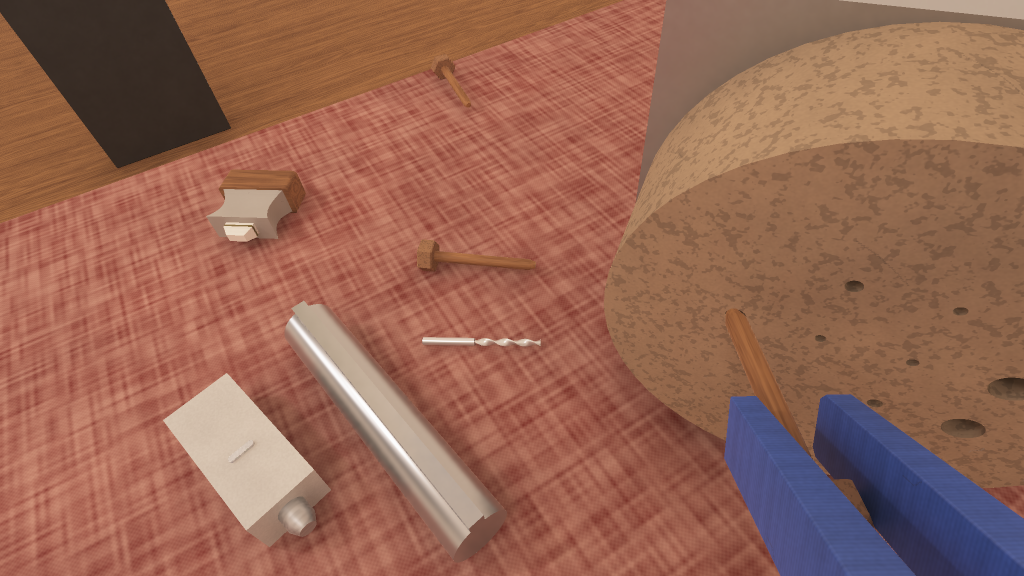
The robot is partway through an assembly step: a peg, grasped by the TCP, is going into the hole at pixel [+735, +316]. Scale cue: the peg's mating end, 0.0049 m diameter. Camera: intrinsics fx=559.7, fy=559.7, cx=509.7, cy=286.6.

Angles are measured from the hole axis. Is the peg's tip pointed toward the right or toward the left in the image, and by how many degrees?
Toward the left, 24°

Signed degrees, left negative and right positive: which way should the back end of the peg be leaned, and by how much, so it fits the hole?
-24°

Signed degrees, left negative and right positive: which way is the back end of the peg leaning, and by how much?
+24°

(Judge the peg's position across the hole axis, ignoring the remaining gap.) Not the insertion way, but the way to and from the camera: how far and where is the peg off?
11 mm too close to the camera

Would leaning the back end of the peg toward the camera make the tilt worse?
Yes

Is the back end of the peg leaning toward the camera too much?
Yes
